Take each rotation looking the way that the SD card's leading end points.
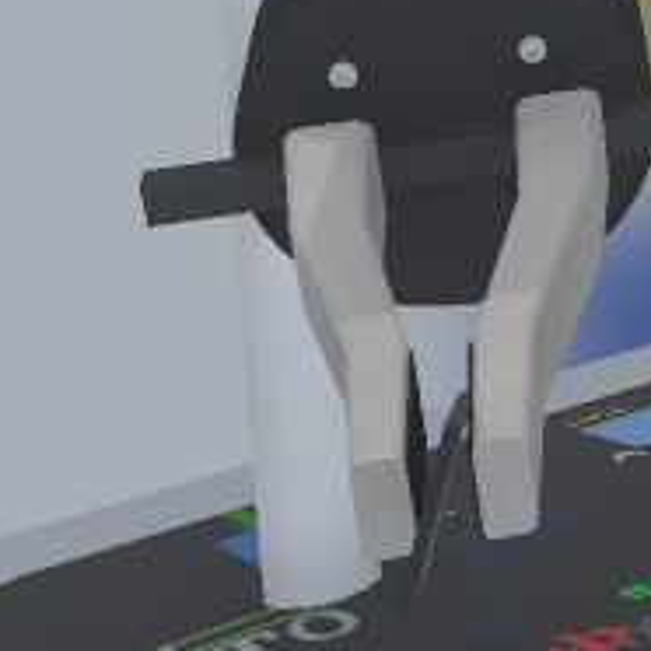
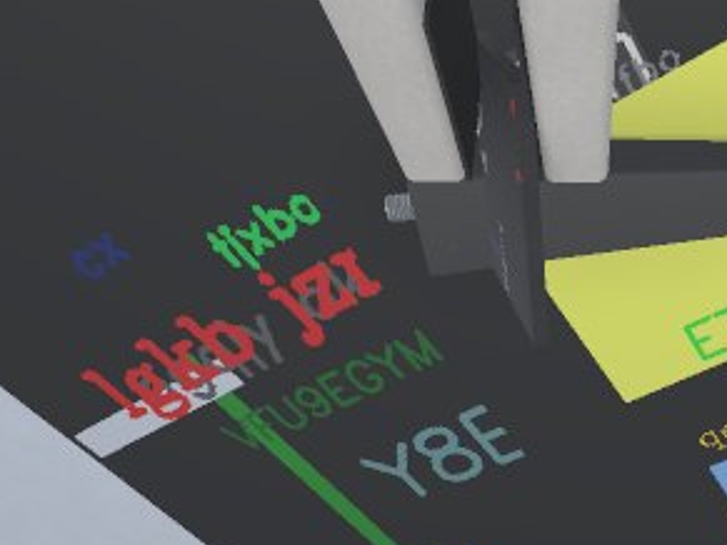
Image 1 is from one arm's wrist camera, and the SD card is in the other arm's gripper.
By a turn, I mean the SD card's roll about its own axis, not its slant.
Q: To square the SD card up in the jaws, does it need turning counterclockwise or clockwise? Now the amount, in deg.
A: clockwise, 21°

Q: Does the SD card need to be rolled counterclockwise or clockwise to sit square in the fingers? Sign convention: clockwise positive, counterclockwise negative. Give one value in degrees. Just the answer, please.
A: 21

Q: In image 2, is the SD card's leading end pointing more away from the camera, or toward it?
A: away
